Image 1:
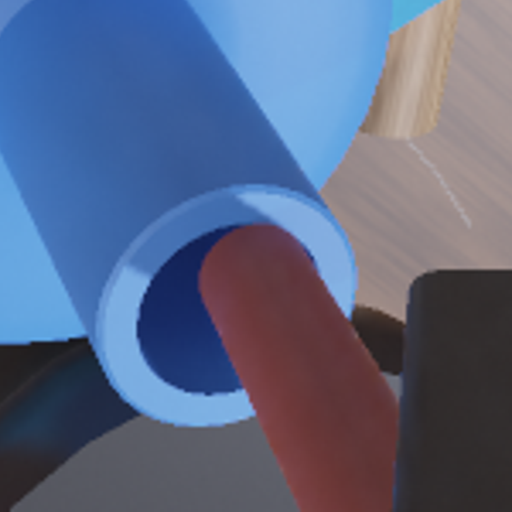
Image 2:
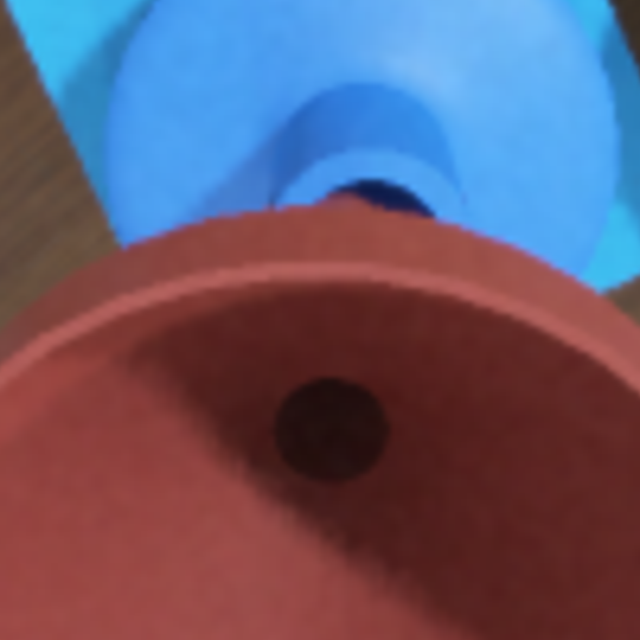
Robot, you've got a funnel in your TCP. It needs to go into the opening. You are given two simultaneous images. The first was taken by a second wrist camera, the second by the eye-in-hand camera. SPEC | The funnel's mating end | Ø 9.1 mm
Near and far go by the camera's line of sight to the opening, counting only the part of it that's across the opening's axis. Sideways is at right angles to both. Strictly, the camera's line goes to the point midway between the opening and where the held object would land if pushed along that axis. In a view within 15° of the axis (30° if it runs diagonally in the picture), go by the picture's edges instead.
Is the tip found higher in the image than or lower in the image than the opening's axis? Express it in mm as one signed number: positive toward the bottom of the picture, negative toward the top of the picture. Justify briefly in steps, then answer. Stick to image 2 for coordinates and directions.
Tip at (340, 234), opening at (370, 251)
Gap along the axis ≈ 0.3 mm
Pushed straight in, it lands at (340, 234)
Its miss has a component of 17.2 px toward the top of the picture
Scale that way ≈ 11.1 px/mm
Offset = 17.2 / 11.1 = 1.5 mm
=> -1.5
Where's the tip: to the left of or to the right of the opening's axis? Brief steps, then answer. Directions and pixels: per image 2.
Tip at (340, 234), opening at (370, 251)
Gap along the axis ≈ 0.3 mm
Pushed straight in, it lands at (340, 234)
Its miss has a component of 30.4 px to the left
Scale that way ≈ 11.63 px/mm
Offset = 30.4 / 11.63 = 2.6 mm
=> Left
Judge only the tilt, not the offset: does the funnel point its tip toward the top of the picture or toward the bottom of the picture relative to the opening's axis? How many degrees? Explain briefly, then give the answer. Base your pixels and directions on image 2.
Tip at (340, 234)
50 mm back along its center line: (330, 444)
If it were straight, that would be at (347, 418)
The difference has a component of 26.4 px toward the bottom of the picture
At about 14.48 px/mm, that's 26.4 / 14.48 = 1.8 mm
Its back end leans asin(1.8 / 50) = 2° that way, so its tip points toward the top of the picture
=> Up, 2°
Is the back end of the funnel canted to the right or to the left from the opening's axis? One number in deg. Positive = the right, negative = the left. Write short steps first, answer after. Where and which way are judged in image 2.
Tip at (340, 234)
50 mm back along its center line: (330, 444)
If it were straight, that would be at (347, 418)
The difference has a component of 16.4 px to the left
At about 15.73 px/mm, that's 16.4 / 15.73 = 1.0 mm
Its back end leans asin(1.0 / 50) = 1° that way, so its tip points to the right
=> -1
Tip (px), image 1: (252, 273)
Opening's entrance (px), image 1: (230, 309)
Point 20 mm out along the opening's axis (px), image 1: (331, 485)
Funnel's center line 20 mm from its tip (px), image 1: (344, 442)
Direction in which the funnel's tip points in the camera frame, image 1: [-0.36, -0.28, 0.89]
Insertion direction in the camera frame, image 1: [-0.39, -0.30, 0.87]
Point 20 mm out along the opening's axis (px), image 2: (376, 313)
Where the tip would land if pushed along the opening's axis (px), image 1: (251, 270)
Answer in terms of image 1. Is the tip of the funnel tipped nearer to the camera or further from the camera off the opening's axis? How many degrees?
Further, 2°
